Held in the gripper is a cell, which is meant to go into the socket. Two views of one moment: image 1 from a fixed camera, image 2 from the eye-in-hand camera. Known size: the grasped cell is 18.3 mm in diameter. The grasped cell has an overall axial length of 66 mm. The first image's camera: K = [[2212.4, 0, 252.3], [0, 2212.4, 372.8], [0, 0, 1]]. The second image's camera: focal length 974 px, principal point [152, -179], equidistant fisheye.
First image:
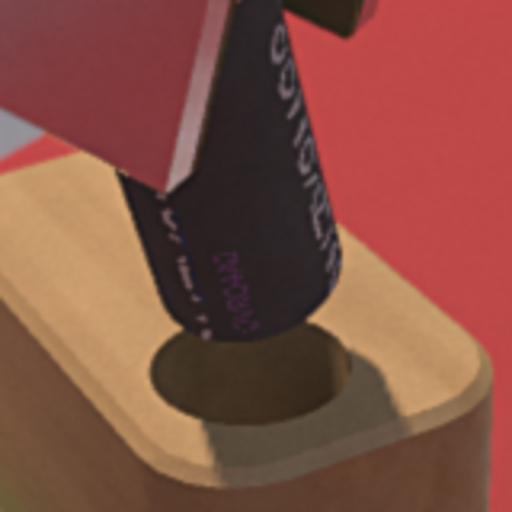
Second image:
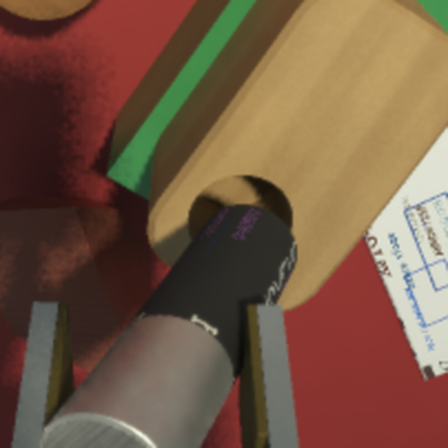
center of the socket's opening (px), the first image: [250, 367]
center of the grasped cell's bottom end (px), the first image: [250, 271]
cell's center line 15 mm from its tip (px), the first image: [218, 165]
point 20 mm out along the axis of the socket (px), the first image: [242, 190]
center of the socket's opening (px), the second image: [240, 221]
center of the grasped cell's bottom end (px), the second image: [248, 247]
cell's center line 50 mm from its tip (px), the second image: [147, 405]
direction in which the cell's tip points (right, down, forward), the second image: [0.36, -0.06, 0.93]
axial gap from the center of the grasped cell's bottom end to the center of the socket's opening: 11 mm
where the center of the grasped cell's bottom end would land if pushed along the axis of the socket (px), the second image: [245, 221]
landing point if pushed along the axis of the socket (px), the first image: [254, 362]

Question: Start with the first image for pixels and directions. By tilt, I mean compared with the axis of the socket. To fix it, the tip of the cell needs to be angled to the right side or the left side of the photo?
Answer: It needs to be angled to the left side.

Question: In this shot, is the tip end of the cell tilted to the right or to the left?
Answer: It's tilted to the right.

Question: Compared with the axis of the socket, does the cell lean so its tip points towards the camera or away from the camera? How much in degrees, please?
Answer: away, 17°
